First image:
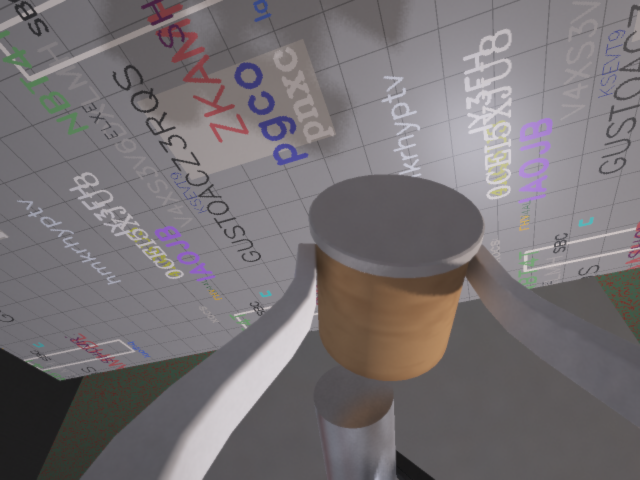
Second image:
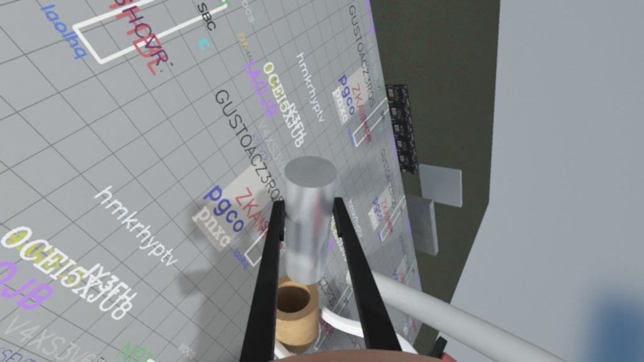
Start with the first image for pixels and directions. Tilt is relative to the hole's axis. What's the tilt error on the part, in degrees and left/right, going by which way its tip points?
6.5° left
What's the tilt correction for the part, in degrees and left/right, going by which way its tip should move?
6.5° right
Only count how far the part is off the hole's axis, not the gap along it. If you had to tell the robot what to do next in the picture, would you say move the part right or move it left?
I'd say move it right.
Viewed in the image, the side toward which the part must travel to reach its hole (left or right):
Right
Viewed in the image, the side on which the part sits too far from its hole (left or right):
Left
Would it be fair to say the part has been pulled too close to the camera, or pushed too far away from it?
pulled
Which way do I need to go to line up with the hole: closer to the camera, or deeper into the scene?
Deeper into the scene.
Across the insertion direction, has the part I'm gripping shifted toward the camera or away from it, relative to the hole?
It has shifted toward the camera.
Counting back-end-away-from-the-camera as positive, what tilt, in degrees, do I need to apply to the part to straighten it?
7.1 degrees
